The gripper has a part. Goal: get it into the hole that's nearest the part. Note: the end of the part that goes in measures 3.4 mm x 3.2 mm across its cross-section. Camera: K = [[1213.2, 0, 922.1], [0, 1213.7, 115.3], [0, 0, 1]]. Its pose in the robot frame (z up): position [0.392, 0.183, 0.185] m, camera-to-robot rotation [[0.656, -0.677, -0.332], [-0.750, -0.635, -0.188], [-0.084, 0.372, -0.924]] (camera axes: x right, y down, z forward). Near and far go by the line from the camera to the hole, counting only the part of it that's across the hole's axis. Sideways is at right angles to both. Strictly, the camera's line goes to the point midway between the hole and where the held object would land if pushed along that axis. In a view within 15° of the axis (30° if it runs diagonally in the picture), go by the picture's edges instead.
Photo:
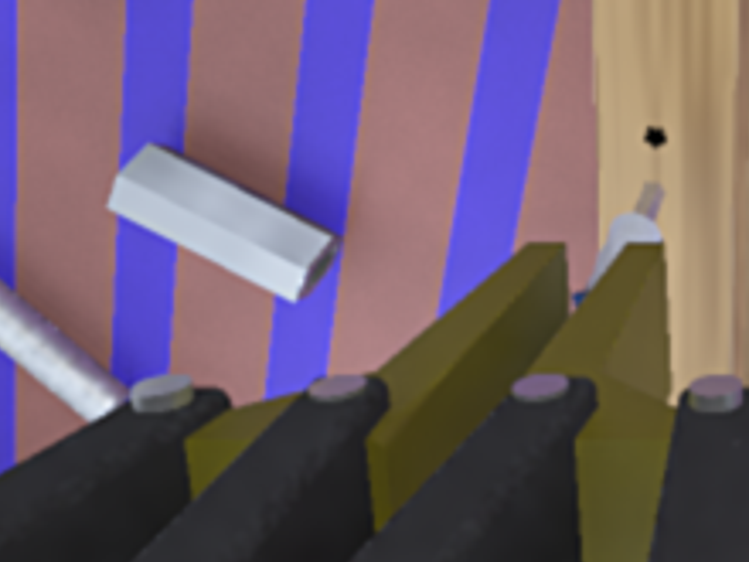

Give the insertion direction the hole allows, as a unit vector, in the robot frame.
[-0.06, 0.08, -1.00]

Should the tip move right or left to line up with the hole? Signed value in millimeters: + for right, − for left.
-3.0

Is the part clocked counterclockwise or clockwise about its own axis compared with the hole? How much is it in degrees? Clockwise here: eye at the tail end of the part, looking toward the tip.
Hard to tell from this view: somewhere between 7° clockwise and 33° counterclockwise. A closer look or another angle would help.

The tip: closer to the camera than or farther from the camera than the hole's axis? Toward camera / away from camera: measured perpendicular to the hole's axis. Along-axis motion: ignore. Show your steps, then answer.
Tip at [654, 188], hole at [655, 137]
Gap along the axis ≈ 12.0 mm
Pushed straight in, it lands at [669, 154]
Its miss has a component of 10.5 px farther from the camera
Scale that way ≈ 5.89 px/mm
Offset = 10.5 / 5.89 = 1.8 mm
Answer: Farther

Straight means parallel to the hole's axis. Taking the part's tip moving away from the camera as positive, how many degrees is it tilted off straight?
-16°

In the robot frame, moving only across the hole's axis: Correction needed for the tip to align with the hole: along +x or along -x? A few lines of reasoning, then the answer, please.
Move right ≈ -3.0 mm, along [0.24, -0.97, -0.09]
Move farther from the camera ≈ -1.8 mm, along [-0.97, -0.25, 0.04]
x: -3.0 × 0.24 + -1.8 × -0.97 = 1.0 mm
Answer: +x

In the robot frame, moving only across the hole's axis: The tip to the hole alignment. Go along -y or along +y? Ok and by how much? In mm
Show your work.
Move right ≈ -3.0 mm, along [0.24, -0.97, -0.09]
Move farther from the camera ≈ -1.8 mm, along [-0.97, -0.25, 0.04]
y: -3.0 × -0.97 + -1.8 × -0.25 = 3.4 mm
Answer: +y, 3.4 mm

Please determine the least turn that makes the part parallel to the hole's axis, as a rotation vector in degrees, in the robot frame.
[-6, 15, 1]

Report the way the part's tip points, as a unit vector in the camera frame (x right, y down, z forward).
[0.08, -0.61, 0.79]

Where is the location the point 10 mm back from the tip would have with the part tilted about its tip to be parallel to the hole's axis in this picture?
[639, 220]
